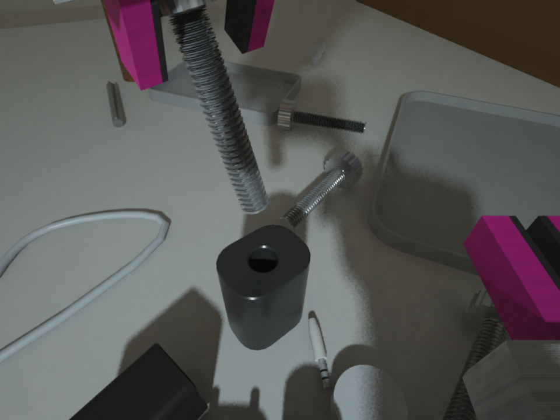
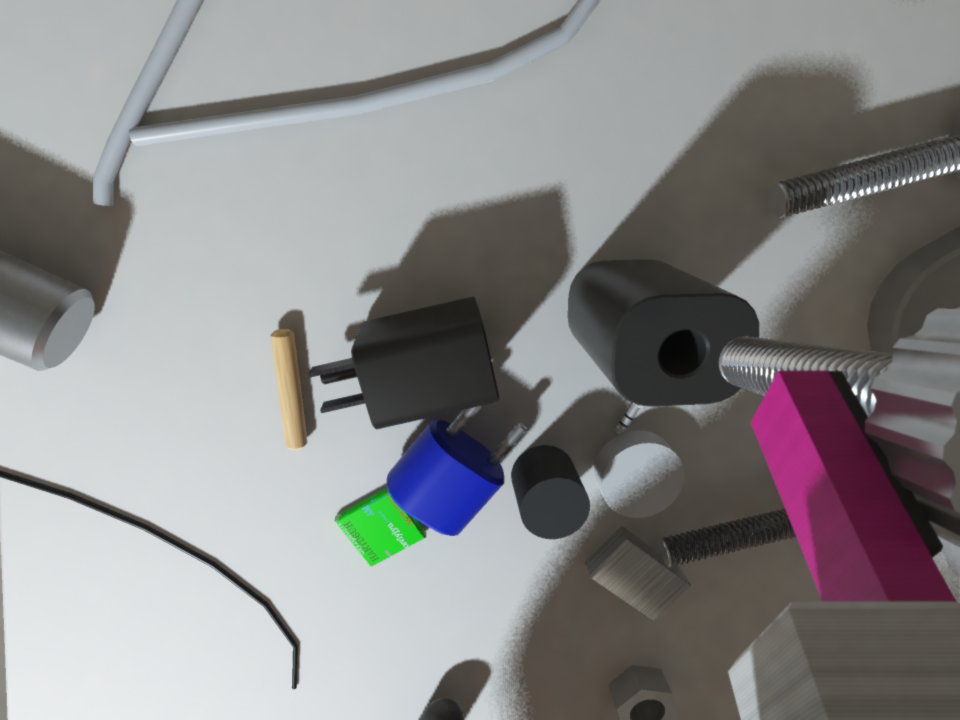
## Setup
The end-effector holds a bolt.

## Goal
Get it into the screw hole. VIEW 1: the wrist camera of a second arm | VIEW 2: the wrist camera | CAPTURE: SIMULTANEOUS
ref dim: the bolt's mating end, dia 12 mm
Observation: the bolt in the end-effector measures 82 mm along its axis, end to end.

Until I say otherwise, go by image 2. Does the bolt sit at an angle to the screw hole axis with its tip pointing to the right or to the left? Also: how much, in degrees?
Right, 7°
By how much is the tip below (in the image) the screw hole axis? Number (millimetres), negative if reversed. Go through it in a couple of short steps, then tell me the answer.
Tip at [743, 361], screw hole at [683, 353]
Gap along the axis ≈ 27.3 mm
Pushed straight in, it lands at [693, 328]
Its miss has a component of 24.7 px toward the top of the picture
Scale that way ≈ 3.51 px/mm
Offset = 24.7 / 3.51 = 7.0 mm
Answer: -7.0
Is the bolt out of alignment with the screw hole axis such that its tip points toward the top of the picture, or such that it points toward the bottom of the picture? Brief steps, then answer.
Tip at [743, 361]
50 mm back along its center line: [883, 394]
If it were straight, that would be at [912, 472]
The difference has a component of 76.4 px toward the top of the picture
At about 6.37 px/mm, that's 76.4 / 6.37 = 12.0 mm
Its rear end leans asin(12.0 / 50) = 14° that way, so its tip points toward the bottom of the picture
Answer: Down
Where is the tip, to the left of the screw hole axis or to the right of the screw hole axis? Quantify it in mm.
Right, 1.8 mm
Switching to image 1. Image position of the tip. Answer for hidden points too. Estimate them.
[255, 205]
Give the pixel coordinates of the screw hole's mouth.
[263, 258]
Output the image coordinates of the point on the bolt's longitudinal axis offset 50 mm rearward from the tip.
[211, 80]
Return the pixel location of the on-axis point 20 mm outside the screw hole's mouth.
[262, 230]
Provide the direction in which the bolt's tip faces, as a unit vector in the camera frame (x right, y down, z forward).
[0.22, 0.76, 0.61]
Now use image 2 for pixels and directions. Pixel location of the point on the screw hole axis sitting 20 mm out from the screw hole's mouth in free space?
[717, 379]
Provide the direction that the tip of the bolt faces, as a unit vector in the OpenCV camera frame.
[0.04, -0.09, 1.00]
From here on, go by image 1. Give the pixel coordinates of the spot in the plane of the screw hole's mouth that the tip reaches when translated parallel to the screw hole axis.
[257, 246]
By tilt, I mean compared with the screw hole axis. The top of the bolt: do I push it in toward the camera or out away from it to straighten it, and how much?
In toward the camera, 8 degrees
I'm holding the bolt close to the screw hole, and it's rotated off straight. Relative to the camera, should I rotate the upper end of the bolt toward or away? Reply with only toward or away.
toward
